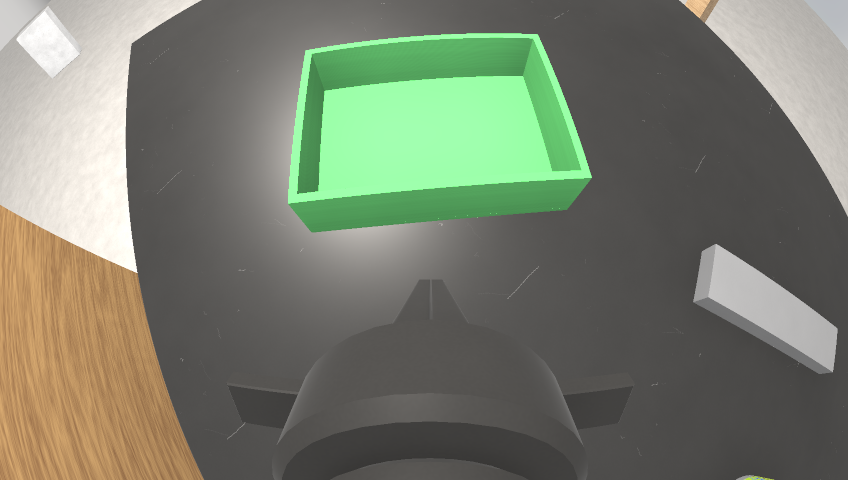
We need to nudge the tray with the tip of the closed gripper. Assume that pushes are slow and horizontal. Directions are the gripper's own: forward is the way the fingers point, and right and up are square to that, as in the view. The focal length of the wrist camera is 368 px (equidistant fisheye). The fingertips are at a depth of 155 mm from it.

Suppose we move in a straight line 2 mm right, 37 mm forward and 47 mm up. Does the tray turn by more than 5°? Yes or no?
No
